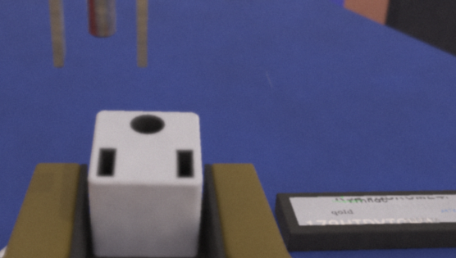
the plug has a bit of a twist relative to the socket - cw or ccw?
ccw
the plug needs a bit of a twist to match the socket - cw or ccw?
cw
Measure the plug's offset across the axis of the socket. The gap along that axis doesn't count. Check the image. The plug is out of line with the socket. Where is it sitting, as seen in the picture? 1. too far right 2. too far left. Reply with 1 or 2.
2
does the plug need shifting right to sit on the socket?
yes
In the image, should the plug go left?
No
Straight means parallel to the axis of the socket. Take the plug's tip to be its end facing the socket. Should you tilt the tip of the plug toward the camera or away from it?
away
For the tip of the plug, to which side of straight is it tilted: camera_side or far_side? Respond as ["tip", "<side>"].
["tip", "camera_side"]
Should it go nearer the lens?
Yes
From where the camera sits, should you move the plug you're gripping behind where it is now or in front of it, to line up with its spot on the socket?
In front
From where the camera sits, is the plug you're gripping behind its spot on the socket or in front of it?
Behind
